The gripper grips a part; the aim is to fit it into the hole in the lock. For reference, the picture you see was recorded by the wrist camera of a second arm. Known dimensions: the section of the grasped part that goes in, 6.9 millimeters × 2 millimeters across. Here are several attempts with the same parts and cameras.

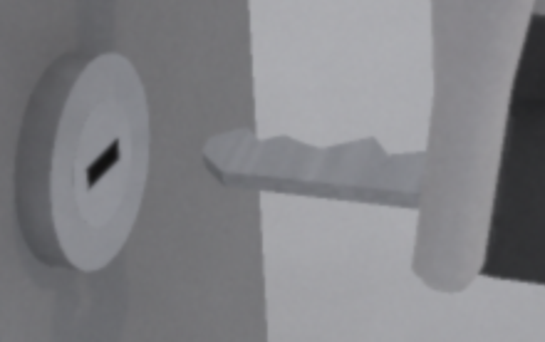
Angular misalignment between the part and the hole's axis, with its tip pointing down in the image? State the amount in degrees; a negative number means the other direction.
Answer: -1
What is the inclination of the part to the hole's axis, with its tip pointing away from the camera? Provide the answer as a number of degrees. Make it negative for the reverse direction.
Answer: 1
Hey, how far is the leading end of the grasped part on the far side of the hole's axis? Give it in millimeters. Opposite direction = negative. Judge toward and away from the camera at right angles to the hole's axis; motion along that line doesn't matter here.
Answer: 3

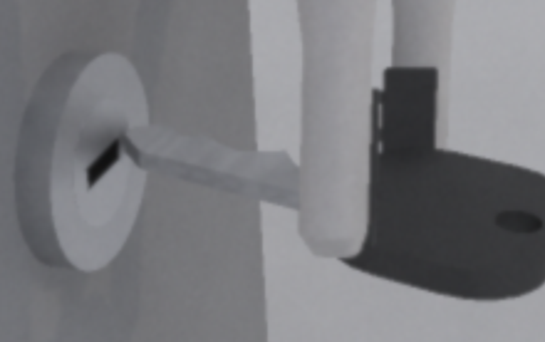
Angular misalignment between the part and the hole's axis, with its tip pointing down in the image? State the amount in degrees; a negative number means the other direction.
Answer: -8
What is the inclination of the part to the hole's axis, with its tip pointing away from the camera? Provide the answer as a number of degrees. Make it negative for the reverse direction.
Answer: 0
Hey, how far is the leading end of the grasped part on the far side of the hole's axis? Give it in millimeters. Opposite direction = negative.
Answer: 5

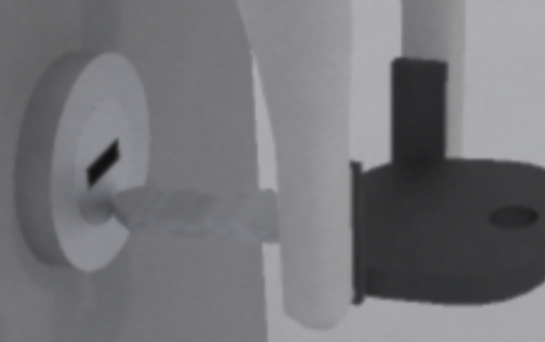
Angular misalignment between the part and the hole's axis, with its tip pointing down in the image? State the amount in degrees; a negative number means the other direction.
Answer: 3
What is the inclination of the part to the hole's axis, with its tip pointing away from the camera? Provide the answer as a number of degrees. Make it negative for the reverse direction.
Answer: 1
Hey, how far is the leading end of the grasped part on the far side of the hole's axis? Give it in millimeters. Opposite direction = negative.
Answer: 4

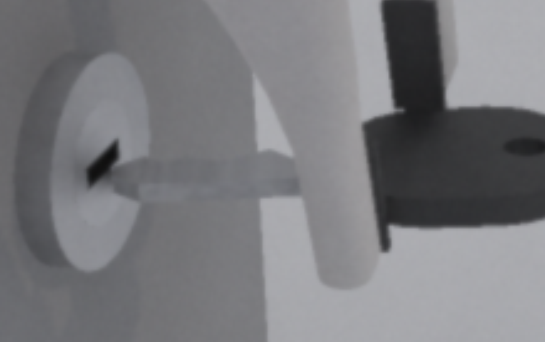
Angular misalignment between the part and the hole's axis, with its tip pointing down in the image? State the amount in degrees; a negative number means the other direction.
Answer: 9
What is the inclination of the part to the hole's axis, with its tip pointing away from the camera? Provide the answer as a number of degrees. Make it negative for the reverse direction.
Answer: -17
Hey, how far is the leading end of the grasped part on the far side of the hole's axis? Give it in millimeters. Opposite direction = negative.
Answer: 2

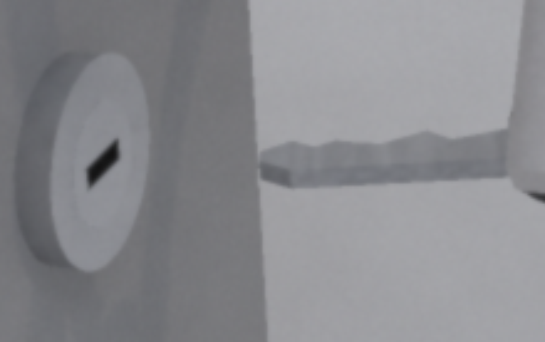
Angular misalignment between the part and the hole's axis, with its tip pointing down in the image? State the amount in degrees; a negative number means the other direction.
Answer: 9
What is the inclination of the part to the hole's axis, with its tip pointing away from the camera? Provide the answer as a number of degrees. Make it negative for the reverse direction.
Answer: -16
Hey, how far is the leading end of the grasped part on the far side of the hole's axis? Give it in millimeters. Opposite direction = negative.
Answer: 5
